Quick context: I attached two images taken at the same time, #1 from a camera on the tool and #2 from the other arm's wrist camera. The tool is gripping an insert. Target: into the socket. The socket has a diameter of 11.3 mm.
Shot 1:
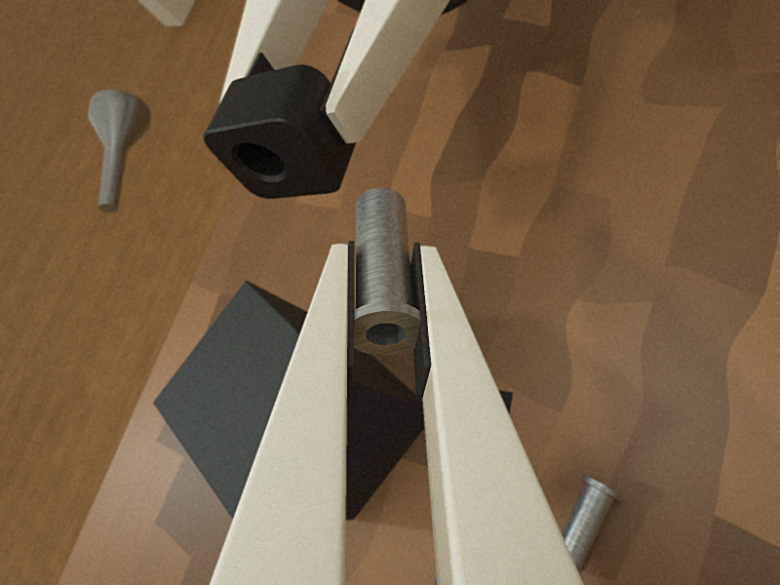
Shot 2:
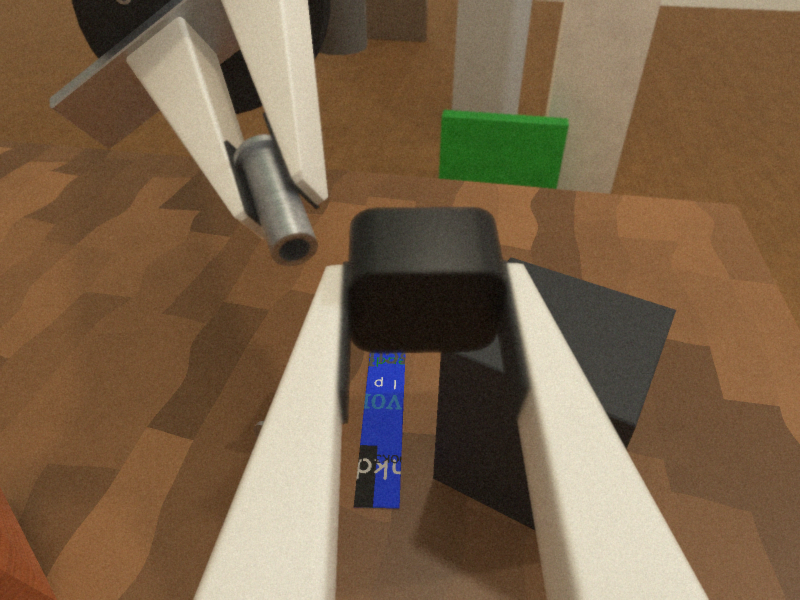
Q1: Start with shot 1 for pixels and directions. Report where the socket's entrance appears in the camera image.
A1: (259, 163)
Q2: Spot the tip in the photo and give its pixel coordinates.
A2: (380, 206)
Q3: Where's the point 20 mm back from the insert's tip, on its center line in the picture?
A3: (383, 281)
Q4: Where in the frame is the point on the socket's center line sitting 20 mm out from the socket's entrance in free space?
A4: (227, 234)
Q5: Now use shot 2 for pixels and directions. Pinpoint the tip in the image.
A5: (294, 249)
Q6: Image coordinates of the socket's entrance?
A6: (437, 247)
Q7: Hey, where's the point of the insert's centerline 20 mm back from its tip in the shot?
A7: (273, 190)
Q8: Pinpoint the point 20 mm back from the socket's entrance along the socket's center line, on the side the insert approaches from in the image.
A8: (431, 183)
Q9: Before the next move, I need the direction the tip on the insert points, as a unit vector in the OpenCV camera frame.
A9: [0.35, 0.76, -0.54]
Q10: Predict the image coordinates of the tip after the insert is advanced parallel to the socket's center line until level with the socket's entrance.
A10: (291, 278)
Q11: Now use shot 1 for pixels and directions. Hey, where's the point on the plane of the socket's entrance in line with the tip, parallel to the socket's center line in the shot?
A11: (390, 176)
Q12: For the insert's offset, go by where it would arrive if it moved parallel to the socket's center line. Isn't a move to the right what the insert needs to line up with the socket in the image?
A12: No
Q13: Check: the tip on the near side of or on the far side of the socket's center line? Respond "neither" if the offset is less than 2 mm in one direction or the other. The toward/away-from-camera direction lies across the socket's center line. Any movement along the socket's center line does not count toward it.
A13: near side
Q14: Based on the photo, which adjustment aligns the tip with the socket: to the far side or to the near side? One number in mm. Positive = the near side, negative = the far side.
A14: -14.7
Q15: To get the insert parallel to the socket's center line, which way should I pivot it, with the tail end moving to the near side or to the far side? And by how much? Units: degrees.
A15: 16° to the far side
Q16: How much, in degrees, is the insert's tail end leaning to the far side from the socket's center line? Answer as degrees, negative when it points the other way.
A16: -16
